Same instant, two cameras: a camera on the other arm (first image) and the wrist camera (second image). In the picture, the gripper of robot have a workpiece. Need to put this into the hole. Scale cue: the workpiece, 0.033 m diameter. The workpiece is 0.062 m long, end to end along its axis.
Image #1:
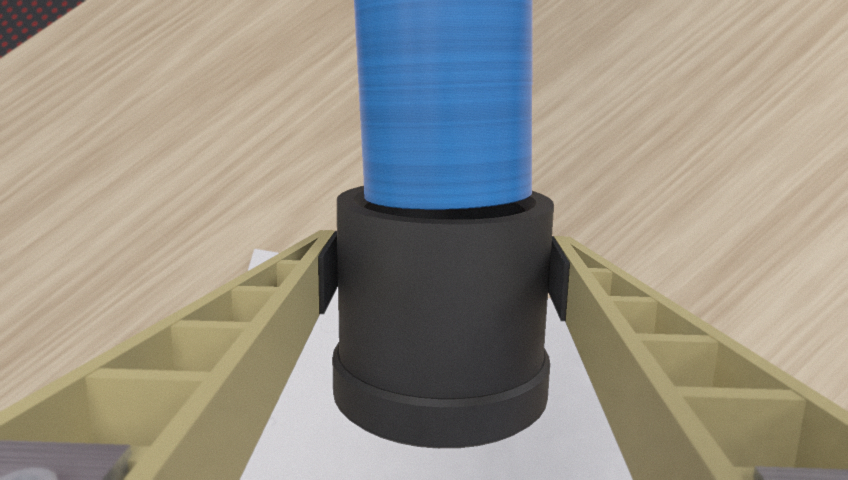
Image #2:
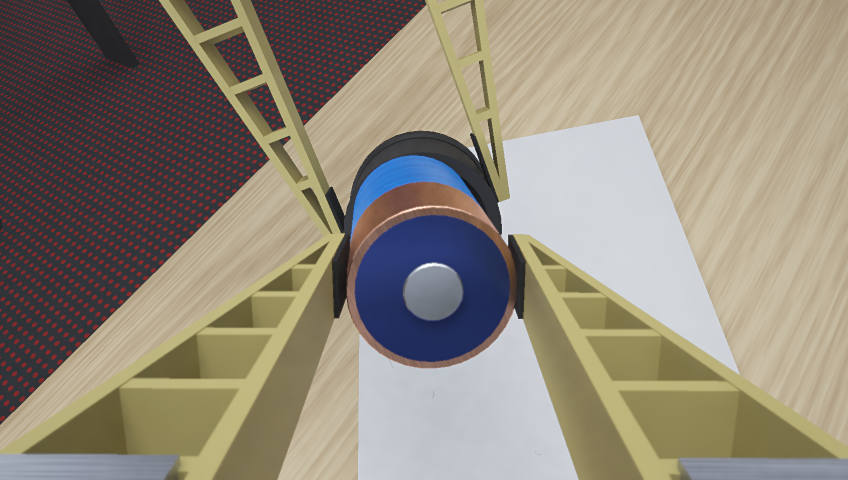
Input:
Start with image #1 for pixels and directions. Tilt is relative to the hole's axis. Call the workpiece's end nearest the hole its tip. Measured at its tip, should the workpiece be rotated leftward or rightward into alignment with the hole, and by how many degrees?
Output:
Leftward, 3°

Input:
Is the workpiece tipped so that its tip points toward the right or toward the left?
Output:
Its tip points toward the right.

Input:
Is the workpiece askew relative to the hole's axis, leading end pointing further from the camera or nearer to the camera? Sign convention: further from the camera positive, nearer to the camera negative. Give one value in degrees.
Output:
-2

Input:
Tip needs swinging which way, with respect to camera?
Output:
Away from the camera.

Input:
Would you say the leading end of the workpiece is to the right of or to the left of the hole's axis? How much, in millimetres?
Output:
Right, 0.6 mm

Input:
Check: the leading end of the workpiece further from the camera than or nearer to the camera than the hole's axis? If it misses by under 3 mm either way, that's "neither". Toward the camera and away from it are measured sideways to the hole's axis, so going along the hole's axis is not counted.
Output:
Nearer
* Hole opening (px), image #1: (444, 198)
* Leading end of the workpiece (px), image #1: (447, 195)
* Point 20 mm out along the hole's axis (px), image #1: (447, 100)
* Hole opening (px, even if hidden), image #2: (422, 231)
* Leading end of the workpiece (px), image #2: (413, 214)
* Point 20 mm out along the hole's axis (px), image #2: (423, 250)
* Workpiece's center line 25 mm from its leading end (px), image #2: (419, 239)
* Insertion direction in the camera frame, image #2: [-0.01, -0.26, 0.97]
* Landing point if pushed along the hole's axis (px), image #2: (413, 212)
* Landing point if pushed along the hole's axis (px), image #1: (447, 204)

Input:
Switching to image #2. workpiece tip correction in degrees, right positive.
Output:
4
